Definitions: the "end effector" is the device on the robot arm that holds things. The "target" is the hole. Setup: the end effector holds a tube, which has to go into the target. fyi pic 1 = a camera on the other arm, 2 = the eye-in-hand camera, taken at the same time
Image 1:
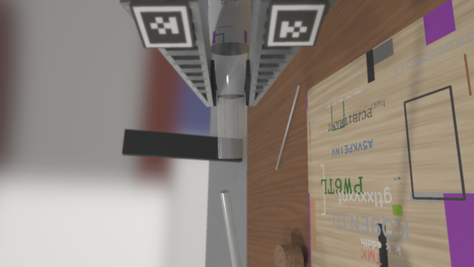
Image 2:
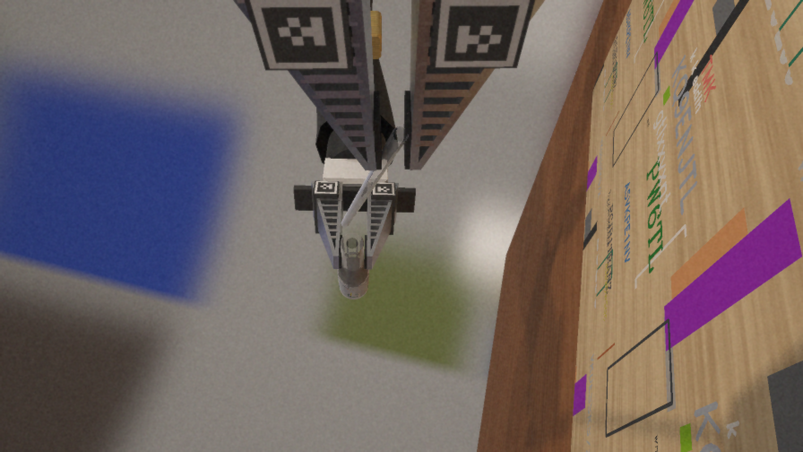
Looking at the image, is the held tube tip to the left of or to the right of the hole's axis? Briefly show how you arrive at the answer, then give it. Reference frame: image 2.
Tip at (345, 223), hole at (352, 243)
Gap along the axis ≈ 15.7 mm
Pushed straight in, it lands at (345, 233)
Its miss has a component of 5.9 px to the left
Scale that way ≈ 1.74 px/mm
Offset = 5.9 / 1.74 = 3.4 mm
=> left

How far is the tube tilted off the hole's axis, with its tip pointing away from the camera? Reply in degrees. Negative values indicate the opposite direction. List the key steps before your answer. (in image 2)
Tip at (345, 223)
50 mm back along its center line: (356, 205)
If it were straight, that would be at (342, 180)
The difference has a component of 23.7 px nearer to the camera
At about 1.97 px/mm, that's 23.7 / 1.97 = 12.0 mm
Its tail end leans asin(12.0 / 50) = 14° that way, so its tip points further from the camera
=> 14

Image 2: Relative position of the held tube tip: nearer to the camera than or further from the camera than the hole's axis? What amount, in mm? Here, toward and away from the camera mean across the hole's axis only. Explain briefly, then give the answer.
Image 2: tip at (345, 223), hole at (352, 243)
Image 1: tip at (224, 191), hole at (232, 157)
Let g be the gap along the axis, d the offset away from image 2's camera, and s the offset to the right in image 2
s ≈ -3.4 mm
In image 2 it looks 11.1 mm out along the axis: 0.35 g + 0.94 d + 0.02 s = 11.1
In image 1 it looks 16.0 mm out along the axis: 1.0 g + 0.05 d = 16.0
Solving: g = 15.7 mm, d = 6.0 mm
=> 6.0 mm further
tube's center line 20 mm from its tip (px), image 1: (230, 229)
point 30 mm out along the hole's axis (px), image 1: (233, 218)
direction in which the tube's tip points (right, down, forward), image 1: [-0.15, -0.97, -0.20]
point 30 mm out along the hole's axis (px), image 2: (351, 222)
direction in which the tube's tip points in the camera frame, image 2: [-0.21, 0.16, 0.97]
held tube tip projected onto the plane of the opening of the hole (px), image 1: (224, 158)

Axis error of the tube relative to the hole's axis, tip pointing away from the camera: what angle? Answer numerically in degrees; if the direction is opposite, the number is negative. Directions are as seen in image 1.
-13

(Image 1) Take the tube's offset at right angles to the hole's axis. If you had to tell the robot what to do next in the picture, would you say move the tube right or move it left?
I'd say move it right.

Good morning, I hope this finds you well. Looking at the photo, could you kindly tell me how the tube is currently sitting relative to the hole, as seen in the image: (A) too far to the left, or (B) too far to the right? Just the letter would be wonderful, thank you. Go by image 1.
A

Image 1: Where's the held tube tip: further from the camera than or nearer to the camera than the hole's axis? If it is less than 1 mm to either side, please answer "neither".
nearer
